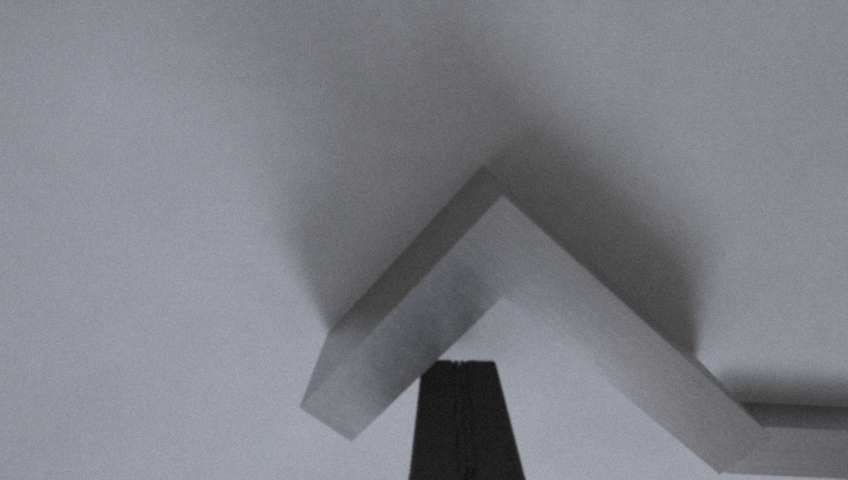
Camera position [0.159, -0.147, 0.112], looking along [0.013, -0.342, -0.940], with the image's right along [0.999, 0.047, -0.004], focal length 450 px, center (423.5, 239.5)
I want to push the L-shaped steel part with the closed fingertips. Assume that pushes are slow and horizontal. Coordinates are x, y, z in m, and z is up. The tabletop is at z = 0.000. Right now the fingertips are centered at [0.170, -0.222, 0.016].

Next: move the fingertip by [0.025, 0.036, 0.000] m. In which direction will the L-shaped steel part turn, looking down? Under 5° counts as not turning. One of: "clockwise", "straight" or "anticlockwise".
straight

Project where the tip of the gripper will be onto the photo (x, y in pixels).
[578, 264]

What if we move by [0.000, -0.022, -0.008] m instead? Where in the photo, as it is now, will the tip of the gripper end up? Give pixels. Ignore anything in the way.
[449, 430]

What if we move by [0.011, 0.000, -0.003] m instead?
[497, 381]

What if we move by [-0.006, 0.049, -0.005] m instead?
[444, 196]

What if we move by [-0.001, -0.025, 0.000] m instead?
[446, 461]
